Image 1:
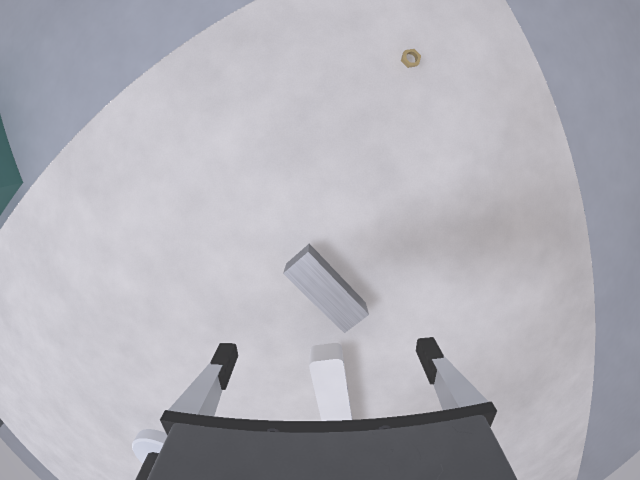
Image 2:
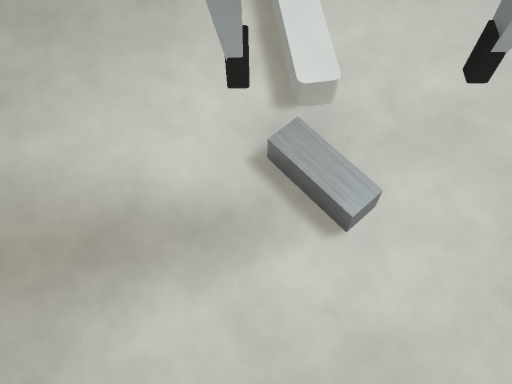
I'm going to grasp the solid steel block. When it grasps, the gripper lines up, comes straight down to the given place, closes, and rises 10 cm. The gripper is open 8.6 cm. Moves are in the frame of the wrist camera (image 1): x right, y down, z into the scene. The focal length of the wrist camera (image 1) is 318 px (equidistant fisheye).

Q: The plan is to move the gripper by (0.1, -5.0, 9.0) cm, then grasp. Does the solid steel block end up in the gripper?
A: No

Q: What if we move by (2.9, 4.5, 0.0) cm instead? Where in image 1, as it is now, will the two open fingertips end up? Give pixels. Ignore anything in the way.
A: (298, 429) and (458, 416)

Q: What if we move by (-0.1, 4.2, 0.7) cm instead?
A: (245, 415) and (404, 412)

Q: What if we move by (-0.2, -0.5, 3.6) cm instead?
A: (249, 321) and (395, 317)

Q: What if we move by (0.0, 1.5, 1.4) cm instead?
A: (245, 366) and (406, 362)

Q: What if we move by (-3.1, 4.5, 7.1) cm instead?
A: (224, 372) and (341, 374)

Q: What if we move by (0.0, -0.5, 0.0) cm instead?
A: (237, 340) and (416, 335)

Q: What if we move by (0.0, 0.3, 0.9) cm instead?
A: (242, 349) and (410, 344)

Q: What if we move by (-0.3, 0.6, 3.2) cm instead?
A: (247, 340) and (395, 336)
